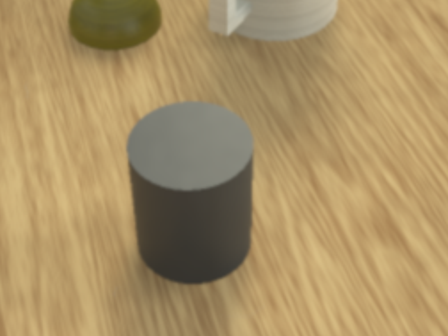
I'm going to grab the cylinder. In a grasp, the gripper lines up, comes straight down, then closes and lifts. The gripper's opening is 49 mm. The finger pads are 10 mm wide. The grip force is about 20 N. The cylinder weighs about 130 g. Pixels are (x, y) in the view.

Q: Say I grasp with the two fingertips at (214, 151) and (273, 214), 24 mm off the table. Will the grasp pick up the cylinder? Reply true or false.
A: false
